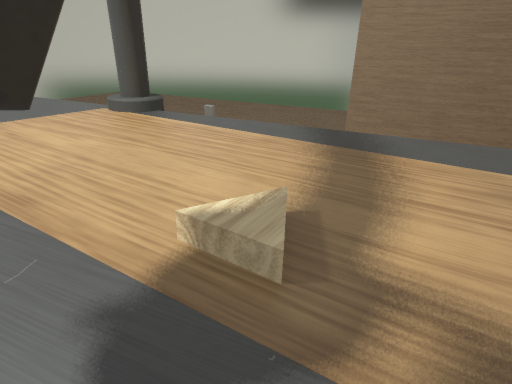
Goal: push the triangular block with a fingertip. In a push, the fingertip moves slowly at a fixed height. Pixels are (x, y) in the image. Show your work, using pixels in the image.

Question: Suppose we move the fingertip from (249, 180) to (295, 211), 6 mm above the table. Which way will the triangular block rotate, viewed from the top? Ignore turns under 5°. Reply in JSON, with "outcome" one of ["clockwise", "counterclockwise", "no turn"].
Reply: Center of mass: (248, 226)
Looking along the push, its line passes 36 mm left of the center of mass.
Pushing on the left turns it clockwise.
Answer: {"outcome": "clockwise"}
